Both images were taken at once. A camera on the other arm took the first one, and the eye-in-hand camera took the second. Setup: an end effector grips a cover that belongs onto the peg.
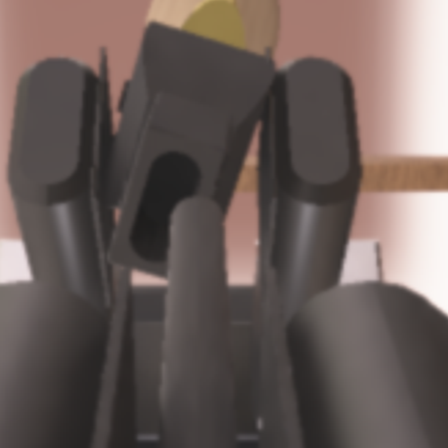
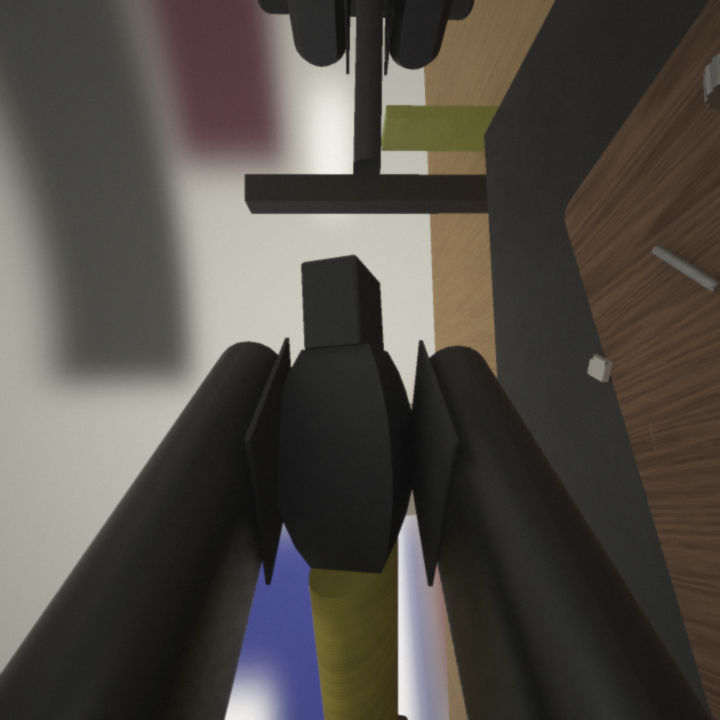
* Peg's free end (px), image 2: [366, 178]
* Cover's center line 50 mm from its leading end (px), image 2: [360, 602]
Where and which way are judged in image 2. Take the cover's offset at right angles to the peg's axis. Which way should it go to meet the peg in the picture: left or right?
Right
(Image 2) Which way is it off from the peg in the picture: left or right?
Left
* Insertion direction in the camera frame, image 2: [0.02, -1.00, 0.08]
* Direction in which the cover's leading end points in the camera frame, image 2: [-0.05, -1.00, 0.08]
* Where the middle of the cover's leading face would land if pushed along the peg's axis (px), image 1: [159, 280]
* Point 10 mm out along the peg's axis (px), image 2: [365, 236]
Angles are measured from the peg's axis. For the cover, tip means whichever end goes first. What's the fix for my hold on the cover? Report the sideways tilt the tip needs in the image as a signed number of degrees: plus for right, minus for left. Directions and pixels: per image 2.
4.0°
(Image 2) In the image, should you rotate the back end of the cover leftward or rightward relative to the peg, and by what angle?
Leftward, 4.0°
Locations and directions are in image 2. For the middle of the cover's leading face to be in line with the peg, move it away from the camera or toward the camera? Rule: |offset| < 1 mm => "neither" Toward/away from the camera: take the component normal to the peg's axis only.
Away
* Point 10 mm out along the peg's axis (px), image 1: [197, 215]
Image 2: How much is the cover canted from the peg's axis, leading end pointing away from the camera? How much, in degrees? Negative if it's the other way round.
0.2
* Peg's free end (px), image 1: [197, 259]
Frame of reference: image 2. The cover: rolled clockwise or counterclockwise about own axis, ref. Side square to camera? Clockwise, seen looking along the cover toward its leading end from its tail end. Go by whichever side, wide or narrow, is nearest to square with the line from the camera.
Counterclockwise
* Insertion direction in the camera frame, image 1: [0.00, 0.44, -0.90]
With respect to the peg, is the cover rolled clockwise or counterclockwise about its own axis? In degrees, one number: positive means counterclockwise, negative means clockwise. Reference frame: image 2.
16.8
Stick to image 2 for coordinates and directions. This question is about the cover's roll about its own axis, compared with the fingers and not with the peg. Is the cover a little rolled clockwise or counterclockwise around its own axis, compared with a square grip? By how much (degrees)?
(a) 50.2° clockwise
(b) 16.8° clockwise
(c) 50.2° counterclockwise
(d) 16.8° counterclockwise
d
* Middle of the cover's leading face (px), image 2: [344, 273]
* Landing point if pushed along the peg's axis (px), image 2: [346, 171]
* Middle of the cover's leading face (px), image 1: [164, 208]
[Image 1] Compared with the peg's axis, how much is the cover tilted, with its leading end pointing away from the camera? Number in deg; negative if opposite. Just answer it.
0.0
